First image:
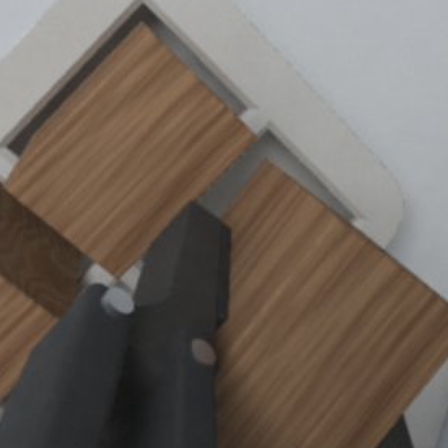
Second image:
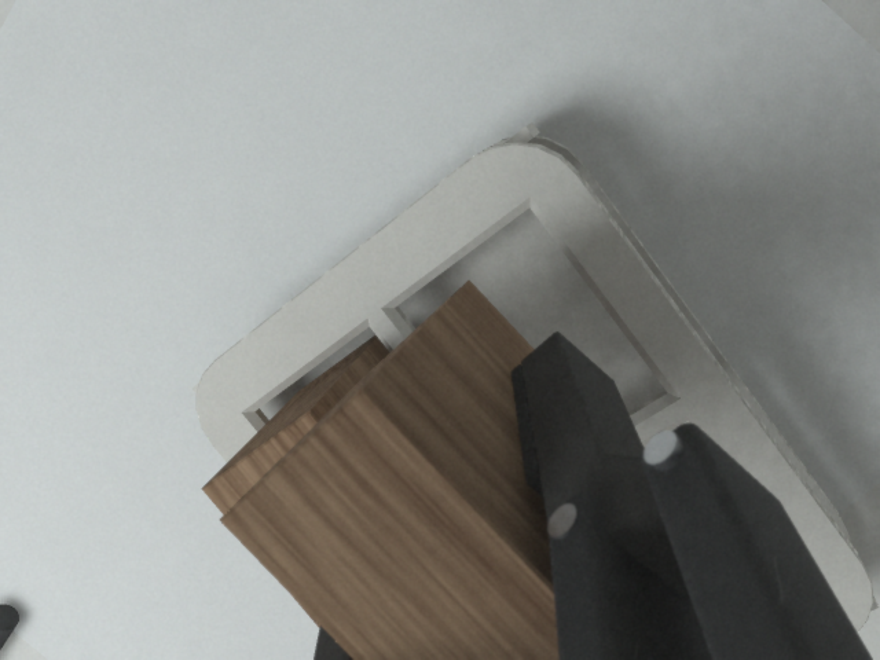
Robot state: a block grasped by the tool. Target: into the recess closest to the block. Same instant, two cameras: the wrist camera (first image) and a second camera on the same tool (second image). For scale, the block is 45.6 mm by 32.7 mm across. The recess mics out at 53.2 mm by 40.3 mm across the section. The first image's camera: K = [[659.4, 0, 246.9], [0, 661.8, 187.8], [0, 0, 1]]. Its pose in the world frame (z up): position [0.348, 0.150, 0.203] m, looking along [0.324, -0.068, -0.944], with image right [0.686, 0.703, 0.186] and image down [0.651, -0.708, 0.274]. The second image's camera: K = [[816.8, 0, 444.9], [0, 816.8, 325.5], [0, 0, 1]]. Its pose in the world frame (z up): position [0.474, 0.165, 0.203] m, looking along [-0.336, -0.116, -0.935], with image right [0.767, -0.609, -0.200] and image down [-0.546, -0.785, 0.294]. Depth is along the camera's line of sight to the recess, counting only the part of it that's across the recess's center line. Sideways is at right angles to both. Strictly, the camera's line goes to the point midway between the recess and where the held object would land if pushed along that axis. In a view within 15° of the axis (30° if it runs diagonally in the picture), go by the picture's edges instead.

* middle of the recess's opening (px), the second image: (527, 352)
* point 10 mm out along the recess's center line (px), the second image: (522, 367)
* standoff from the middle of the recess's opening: 29.0 mm
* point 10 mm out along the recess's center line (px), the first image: (259, 253)
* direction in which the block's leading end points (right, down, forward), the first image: [-0.17, -0.21, 0.96]
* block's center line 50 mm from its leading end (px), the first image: (312, 359)
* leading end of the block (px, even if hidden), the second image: (491, 413)
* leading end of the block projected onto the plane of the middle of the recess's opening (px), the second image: (509, 365)
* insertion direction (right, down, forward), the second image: [0.20, -0.29, 0.93]
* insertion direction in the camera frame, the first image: [-0.19, -0.27, 0.94]
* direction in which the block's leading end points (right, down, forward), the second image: [0.27, -0.30, 0.92]
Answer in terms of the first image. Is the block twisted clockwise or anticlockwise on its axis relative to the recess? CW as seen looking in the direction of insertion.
anticlockwise
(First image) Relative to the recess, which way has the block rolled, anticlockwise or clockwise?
anticlockwise
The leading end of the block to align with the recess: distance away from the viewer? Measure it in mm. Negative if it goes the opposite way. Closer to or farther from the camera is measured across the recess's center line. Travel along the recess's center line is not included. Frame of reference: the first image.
5.1
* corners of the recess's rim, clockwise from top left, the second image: (392, 310), (528, 209), (668, 396), (526, 481)
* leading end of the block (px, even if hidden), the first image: (259, 268)
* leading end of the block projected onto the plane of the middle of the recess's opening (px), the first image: (239, 229)
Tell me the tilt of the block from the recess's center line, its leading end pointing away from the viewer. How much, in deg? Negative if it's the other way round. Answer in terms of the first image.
4
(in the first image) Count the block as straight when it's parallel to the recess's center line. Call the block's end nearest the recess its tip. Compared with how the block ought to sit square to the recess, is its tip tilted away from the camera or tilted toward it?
Away from the camera
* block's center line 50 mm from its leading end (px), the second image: (416, 549)
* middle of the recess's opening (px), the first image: (252, 240)
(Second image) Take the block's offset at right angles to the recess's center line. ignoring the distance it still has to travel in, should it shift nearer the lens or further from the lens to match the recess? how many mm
nearer the lens, 4.5 mm
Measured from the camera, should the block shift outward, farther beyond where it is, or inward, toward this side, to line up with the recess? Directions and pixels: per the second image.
Inward
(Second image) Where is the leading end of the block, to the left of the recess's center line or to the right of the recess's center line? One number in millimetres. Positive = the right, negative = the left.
-3.0
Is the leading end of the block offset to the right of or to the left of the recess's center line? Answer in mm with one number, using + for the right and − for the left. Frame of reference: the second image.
-3.0
